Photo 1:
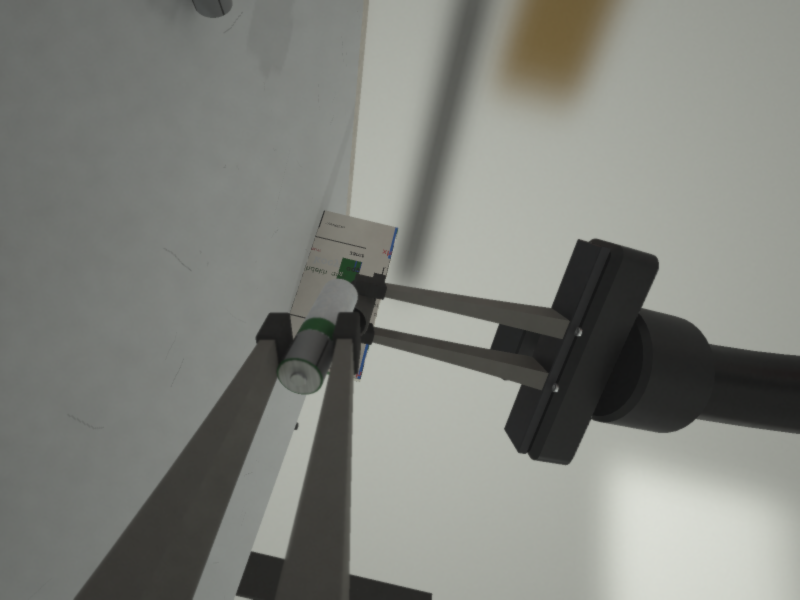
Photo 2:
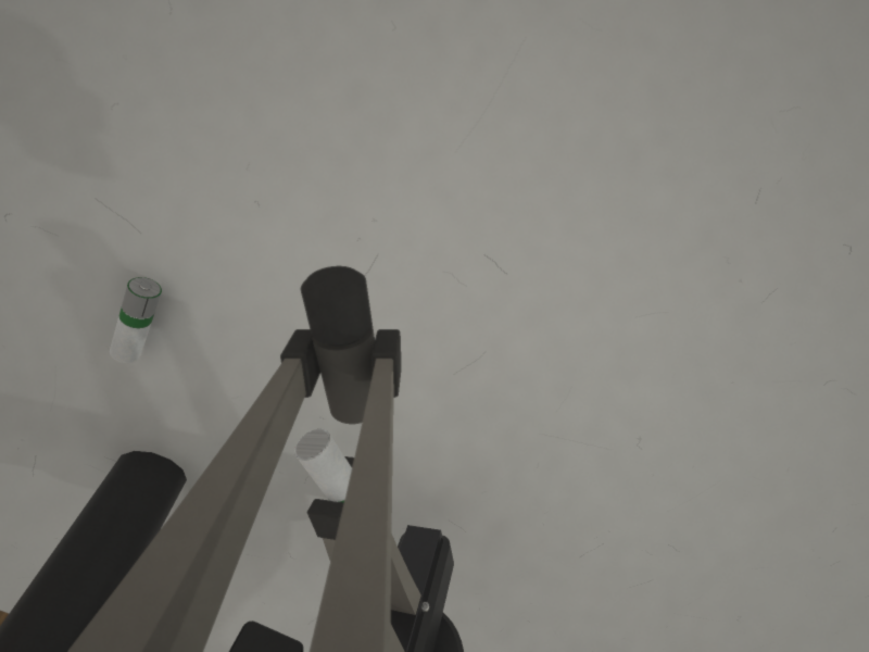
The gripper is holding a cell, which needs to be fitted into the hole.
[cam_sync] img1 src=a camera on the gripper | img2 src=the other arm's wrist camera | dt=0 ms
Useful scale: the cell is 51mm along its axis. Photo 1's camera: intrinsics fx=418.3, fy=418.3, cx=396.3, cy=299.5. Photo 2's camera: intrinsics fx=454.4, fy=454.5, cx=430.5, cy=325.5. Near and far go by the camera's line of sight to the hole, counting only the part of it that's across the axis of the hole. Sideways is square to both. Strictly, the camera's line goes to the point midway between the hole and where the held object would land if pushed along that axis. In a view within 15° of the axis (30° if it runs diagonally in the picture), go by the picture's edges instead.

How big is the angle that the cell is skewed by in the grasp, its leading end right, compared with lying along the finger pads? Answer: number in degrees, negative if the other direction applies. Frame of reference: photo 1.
8
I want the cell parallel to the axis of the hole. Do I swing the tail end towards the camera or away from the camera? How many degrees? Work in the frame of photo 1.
14° towards
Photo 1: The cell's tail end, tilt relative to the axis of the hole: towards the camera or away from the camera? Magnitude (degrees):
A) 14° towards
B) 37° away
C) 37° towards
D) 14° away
D
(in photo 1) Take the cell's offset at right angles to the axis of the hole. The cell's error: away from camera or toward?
Toward the camera.
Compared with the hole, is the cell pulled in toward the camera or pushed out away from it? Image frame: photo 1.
Pulled in
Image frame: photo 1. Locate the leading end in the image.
(340, 294)
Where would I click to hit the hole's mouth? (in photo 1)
(349, 322)
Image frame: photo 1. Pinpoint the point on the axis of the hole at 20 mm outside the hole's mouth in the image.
(342, 339)
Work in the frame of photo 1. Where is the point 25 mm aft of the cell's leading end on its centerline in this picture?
(322, 329)
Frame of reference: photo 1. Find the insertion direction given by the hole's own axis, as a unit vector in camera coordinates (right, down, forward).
[0.04, -0.31, 0.95]
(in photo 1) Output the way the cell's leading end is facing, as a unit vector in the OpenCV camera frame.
[0.13, -0.51, 0.85]
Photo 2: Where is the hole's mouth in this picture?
(356, 404)
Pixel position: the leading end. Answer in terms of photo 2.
(312, 443)
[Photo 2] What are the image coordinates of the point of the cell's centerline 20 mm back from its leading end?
(333, 474)
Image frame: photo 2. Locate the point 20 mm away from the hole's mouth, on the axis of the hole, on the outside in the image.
(364, 444)
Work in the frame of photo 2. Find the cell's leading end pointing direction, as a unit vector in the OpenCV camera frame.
[-0.28, -0.77, -0.58]
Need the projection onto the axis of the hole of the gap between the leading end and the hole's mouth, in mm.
24.3
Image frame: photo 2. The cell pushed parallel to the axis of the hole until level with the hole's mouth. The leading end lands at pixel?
(298, 396)
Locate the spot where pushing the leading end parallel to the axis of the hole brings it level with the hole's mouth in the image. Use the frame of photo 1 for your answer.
(349, 278)
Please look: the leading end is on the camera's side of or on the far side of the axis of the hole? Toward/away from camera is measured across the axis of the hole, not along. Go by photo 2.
Far side
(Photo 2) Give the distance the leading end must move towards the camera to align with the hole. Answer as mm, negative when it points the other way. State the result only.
11.6
